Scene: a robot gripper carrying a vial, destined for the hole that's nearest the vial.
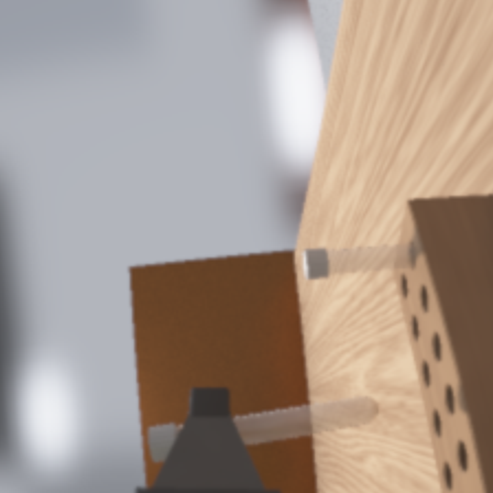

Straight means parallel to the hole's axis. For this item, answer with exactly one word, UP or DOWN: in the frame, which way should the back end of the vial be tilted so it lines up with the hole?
UP

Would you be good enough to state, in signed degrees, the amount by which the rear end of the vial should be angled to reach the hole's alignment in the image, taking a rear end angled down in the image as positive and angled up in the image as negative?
-4.0°

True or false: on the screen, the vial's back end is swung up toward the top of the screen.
False
